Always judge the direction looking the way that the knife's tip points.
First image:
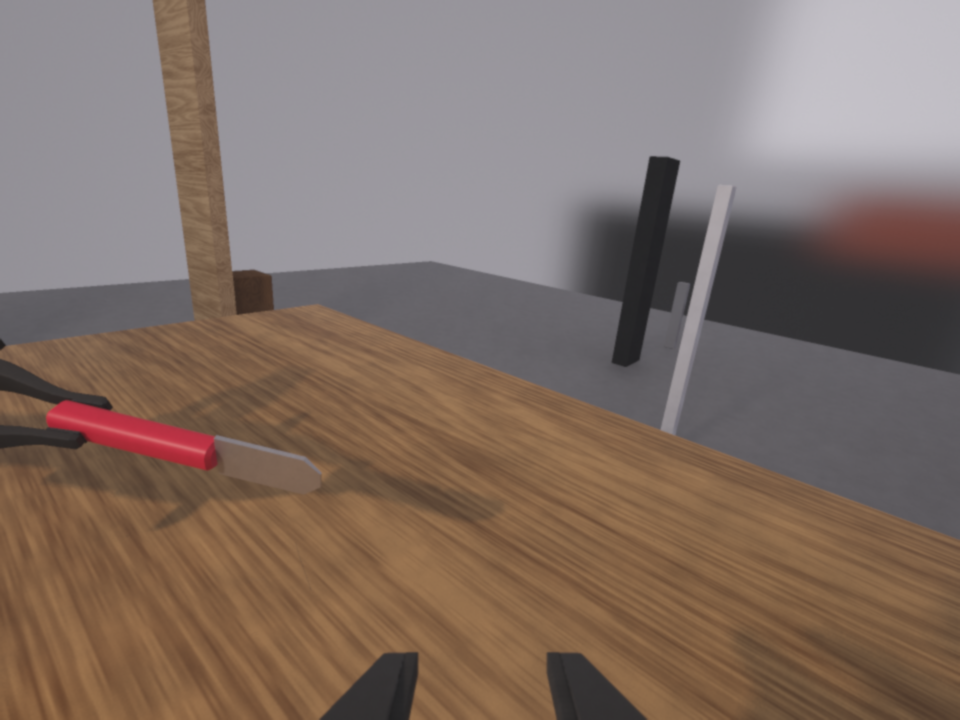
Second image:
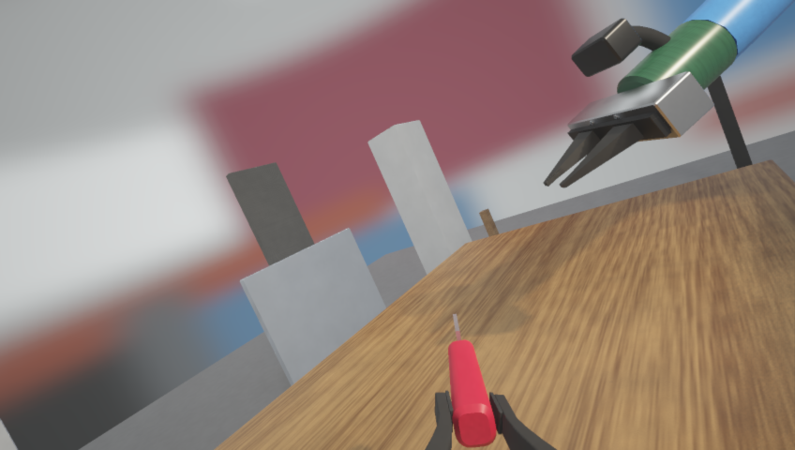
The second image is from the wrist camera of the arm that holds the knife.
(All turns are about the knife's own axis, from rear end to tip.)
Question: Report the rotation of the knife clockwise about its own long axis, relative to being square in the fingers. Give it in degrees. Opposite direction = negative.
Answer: -11.6
